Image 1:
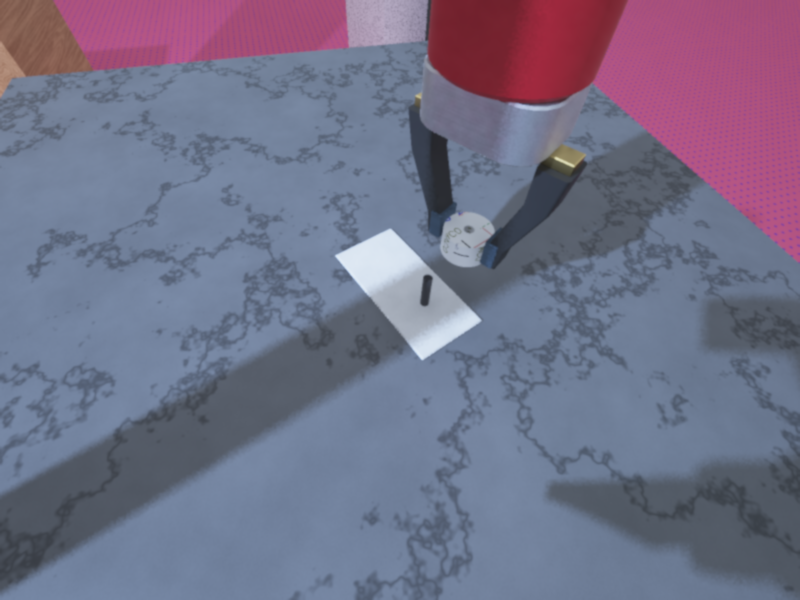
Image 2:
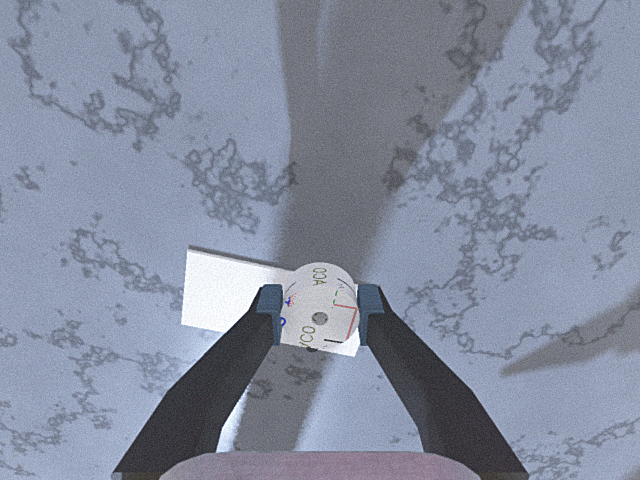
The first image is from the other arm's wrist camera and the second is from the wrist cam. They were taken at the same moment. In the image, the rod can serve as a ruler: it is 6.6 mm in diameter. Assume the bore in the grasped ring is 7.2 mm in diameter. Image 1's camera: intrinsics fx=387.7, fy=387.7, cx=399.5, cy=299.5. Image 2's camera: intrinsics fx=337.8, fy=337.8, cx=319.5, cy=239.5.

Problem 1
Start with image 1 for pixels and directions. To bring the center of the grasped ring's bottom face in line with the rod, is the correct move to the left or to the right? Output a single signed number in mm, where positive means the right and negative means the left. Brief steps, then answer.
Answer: Leading end at (464, 249), rod at (428, 277)
Gap along the axis ≈ 1.1 mm
Pushed straight on, it lands at (464, 250)
Its miss has a component of 30.2 px to the right
Scale that way ≈ 1.5 px/mm
Offset = 30.2 / 1.5 = 20.1 mm
So: -20.1
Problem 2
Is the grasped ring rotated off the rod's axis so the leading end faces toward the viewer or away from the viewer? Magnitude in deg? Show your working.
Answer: Leading end at (464, 249)
10 mm back along its center line: (466, 238)
If it were straight, that would be at (466, 238)
The difference has a component of 0.0 px toward the viewer
At about 1.06 px/mm, that's 0.0 / 1.06 = 0.0 mm
Its tail end leans asin(0.0 / 10) = 0° that way
So: 0 degrees
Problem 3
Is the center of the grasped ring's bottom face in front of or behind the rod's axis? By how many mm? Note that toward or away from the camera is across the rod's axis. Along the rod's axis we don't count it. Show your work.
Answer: Image 1: leading end at (464, 249), rod at (428, 277)
Image 2: leading end at (320, 292), rod at (312, 349)
Let g be the gap along the axis, d the offset away from image 1's camera, and s the offset to the right in image 1
s ≈ 20.2 mm
In image 1 it looks 22.7 mm out along the axis: 0.63 g + 0.77 d - 0.05 s = 22.7
In image 2 it looks -25.0 mm out along the axis: 0.69 g - 0.63 d - 0.35 s = -25.0
Solving: g = 1.2 mm, d = 29.8 mm
So: 29.8 mm behind
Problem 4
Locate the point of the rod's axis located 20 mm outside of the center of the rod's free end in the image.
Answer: (430, 256)
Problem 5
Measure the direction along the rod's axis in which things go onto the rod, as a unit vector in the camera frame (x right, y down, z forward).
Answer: [-0.03, 0.58, 0.81]
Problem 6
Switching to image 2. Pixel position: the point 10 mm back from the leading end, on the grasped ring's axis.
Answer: (320, 306)
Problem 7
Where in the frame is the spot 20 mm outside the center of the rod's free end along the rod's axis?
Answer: (311, 380)
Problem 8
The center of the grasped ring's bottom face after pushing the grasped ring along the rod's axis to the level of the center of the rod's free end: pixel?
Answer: (320, 291)
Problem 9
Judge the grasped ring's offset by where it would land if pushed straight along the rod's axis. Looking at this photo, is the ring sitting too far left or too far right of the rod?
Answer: It's sitting too far right.
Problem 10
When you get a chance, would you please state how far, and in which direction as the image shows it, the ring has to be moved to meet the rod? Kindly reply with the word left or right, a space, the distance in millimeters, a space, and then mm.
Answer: left 3.4 mm
